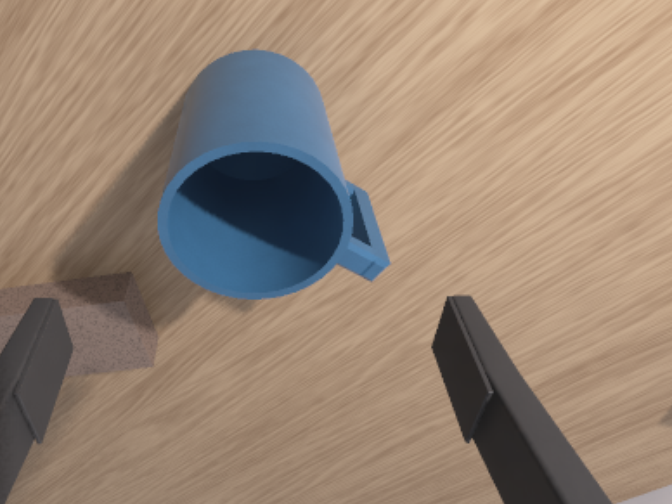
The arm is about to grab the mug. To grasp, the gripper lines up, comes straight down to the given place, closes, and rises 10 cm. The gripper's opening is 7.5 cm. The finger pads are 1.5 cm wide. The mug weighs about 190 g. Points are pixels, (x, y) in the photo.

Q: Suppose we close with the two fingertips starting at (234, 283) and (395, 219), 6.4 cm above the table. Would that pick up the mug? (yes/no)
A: yes
